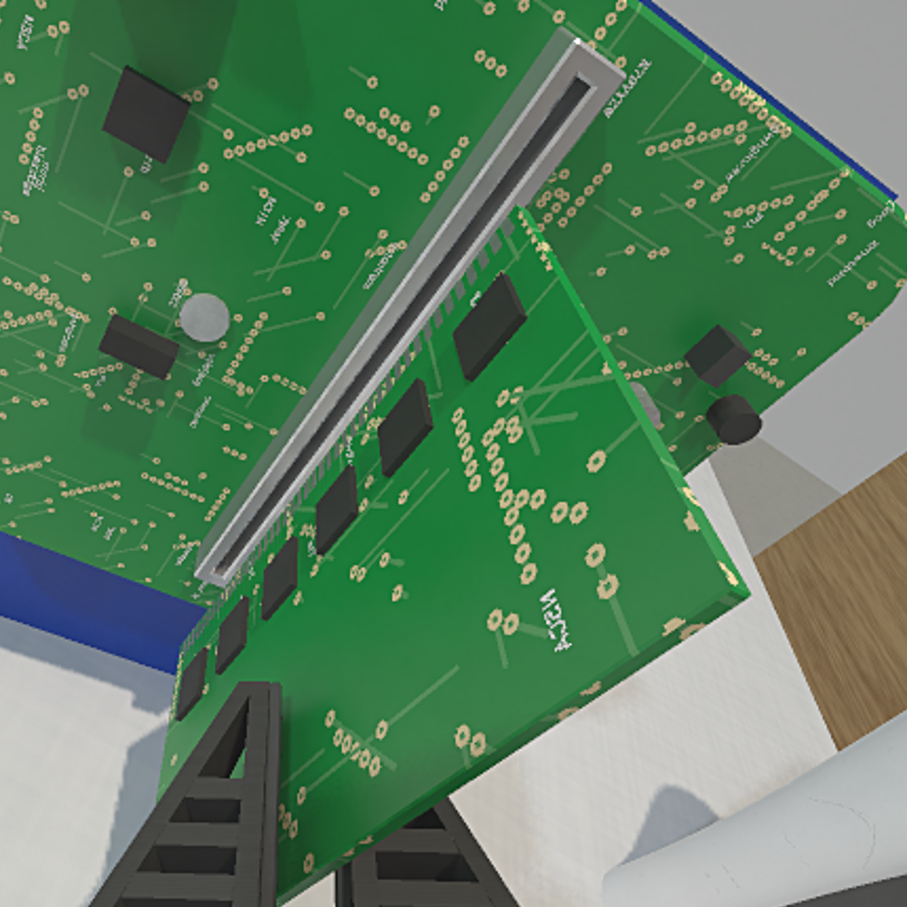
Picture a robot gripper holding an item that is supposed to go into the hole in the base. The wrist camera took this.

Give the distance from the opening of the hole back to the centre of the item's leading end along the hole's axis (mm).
7.9 mm
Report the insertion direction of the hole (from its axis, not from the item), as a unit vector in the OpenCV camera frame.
[0.04, -0.67, 0.74]
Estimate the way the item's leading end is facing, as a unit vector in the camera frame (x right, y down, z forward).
[0.04, -0.67, 0.74]
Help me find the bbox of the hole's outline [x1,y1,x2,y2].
[216, 94, 580, 572]
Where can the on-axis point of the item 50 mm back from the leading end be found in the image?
(311, 831)
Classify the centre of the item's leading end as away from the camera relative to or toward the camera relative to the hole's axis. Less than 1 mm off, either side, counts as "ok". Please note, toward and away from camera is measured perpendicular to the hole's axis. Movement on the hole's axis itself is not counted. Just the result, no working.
Away
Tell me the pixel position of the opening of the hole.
(354, 392)
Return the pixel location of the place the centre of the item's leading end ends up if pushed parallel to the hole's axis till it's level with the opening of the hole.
(311, 447)
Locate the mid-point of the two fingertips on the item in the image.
(306, 701)
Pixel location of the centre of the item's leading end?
(311, 481)
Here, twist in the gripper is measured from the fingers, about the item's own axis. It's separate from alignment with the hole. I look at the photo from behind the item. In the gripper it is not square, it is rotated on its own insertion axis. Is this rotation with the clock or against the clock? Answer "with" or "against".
with
